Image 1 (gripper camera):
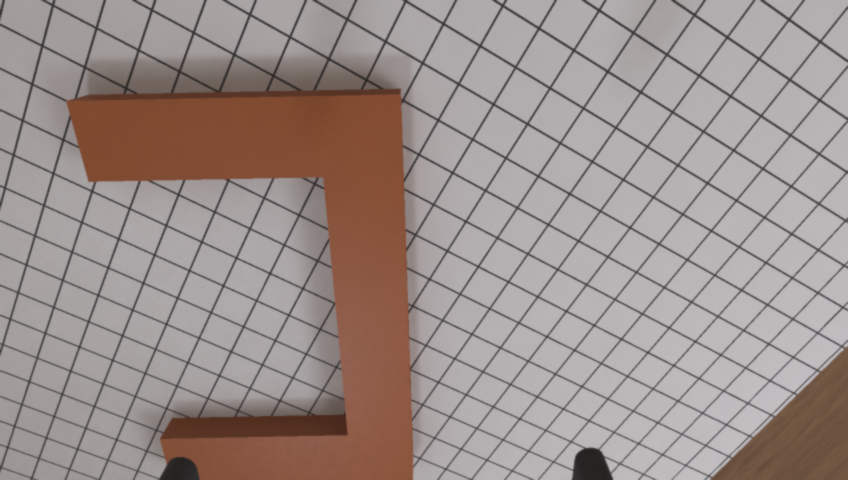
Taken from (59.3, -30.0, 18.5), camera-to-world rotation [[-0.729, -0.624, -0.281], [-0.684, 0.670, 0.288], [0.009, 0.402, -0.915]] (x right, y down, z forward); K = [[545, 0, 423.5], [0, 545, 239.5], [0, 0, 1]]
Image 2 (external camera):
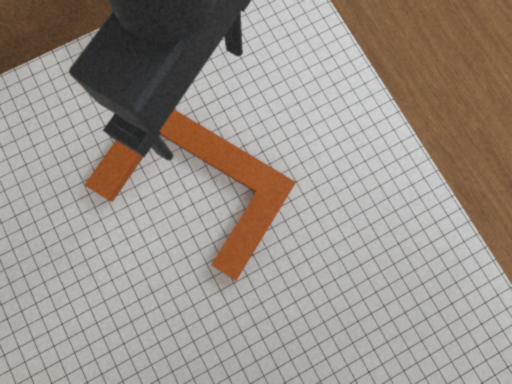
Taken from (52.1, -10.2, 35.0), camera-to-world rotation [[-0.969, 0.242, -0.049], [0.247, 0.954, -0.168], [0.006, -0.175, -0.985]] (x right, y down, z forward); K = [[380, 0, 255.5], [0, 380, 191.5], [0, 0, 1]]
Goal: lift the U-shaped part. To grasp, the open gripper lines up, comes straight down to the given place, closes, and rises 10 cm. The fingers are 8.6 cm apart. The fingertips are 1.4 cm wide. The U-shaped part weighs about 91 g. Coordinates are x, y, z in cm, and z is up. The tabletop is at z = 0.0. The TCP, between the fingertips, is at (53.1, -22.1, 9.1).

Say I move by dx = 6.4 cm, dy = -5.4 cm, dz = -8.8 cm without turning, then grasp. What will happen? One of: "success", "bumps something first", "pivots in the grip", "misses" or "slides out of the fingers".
misses

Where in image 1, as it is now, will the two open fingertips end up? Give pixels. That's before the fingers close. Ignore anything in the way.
(228, 61) and (500, 55)

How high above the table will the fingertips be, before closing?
0.3 cm
